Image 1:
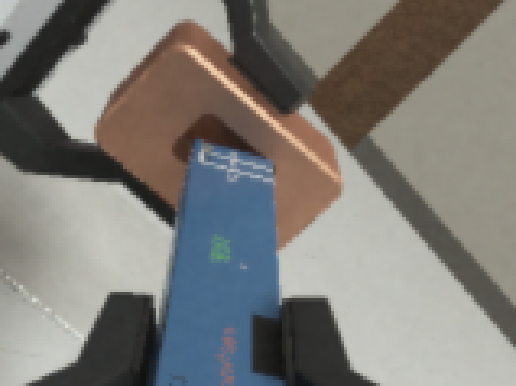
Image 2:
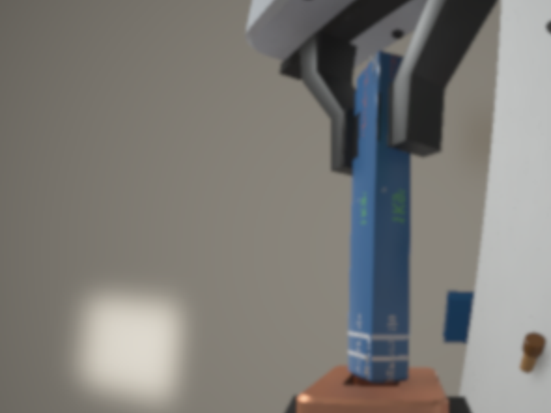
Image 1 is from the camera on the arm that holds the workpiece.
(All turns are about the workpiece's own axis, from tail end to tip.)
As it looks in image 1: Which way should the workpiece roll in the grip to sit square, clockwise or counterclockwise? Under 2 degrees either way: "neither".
counterclockwise
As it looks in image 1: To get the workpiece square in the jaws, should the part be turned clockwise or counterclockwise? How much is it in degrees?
counterclockwise, 16 degrees
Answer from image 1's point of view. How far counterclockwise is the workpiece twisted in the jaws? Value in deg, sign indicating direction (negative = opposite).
-16
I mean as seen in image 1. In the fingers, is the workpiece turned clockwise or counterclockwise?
clockwise
